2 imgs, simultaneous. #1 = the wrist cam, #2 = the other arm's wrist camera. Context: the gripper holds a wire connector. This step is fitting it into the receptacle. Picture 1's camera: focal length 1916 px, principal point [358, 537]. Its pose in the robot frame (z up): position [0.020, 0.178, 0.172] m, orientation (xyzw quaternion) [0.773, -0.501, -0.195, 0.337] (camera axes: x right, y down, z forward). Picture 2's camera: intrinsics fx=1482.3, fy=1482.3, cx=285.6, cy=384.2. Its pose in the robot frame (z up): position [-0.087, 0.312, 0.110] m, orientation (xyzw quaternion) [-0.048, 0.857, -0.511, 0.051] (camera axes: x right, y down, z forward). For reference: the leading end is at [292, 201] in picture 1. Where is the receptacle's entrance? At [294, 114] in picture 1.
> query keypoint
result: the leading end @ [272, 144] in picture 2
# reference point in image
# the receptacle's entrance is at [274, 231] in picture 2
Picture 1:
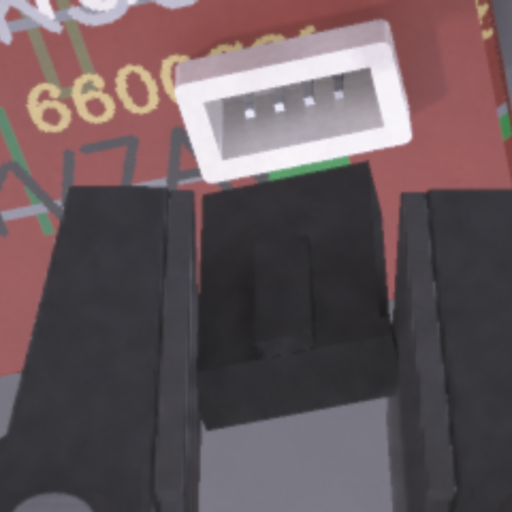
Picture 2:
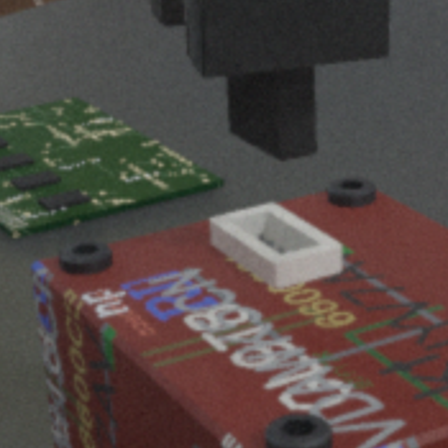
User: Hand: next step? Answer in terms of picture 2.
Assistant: It's lined up and straight, so slide it straight in.
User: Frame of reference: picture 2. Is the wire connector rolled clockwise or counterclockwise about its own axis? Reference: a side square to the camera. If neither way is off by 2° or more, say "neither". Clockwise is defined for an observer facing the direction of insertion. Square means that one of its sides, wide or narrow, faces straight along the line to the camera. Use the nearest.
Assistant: Counterclockwise
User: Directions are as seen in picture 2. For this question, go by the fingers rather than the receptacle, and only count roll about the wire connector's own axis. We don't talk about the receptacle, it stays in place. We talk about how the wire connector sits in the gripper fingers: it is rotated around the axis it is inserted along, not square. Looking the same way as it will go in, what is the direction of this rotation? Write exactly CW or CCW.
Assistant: CCW
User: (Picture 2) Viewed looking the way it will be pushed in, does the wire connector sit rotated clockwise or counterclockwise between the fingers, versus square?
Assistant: counterclockwise
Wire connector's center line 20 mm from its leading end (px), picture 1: [296, 371]
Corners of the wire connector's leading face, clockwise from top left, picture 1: [202, 192], [368, 158], [381, 210], [219, 243]
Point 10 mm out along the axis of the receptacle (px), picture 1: [296, 187]
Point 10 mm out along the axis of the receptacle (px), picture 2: [270, 155]
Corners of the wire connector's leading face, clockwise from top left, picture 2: [229, 134], [264, 126], [317, 154], [280, 163]
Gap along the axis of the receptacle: 0.0116 m
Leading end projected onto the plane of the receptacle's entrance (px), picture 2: [276, 232]
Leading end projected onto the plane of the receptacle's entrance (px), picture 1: [290, 116]
